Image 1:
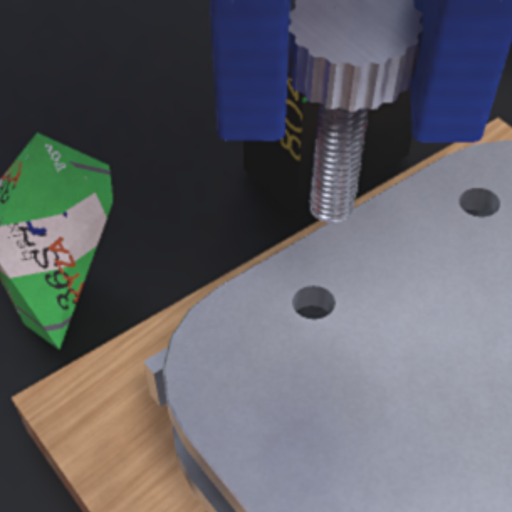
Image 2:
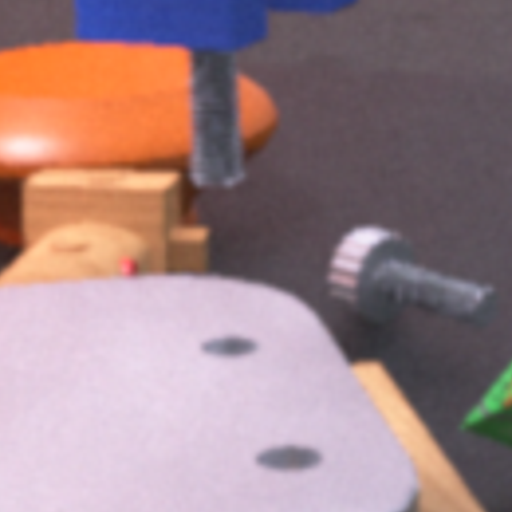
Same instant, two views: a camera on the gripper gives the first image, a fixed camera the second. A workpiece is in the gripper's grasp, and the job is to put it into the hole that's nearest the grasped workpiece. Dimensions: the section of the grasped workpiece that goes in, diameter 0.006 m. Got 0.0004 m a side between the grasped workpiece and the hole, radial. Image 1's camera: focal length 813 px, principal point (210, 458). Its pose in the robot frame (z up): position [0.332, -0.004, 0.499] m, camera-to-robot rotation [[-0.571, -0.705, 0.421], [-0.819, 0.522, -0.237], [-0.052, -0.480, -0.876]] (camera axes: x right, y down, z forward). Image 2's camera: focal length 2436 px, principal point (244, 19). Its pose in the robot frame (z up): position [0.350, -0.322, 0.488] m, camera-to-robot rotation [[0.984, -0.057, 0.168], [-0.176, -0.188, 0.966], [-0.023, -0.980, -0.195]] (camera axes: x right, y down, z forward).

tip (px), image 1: (331, 207)
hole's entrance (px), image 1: (313, 302)
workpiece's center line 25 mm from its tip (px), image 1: (353, 35)
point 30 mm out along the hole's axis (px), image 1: (327, 146)
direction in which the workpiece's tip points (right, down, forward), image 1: [0.04, 0.47, 0.88]
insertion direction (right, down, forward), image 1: [0.05, 0.48, 0.88]
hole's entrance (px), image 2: (230, 346)
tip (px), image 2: (217, 177)
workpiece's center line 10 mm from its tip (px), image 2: (213, 90)
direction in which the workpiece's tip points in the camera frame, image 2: [0.04, 0.98, 0.20]
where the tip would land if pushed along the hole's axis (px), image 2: (222, 349)
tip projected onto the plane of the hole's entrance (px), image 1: (321, 304)

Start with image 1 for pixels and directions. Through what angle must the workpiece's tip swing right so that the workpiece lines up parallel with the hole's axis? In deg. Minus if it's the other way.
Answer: 1

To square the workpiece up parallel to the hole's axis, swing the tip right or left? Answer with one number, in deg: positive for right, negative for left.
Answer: 1

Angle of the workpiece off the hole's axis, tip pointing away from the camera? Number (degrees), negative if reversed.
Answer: 1

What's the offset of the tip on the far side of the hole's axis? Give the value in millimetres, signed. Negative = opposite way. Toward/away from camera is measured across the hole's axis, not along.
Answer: 0

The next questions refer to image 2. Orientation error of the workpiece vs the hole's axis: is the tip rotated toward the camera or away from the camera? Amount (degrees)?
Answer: away, 1 degree
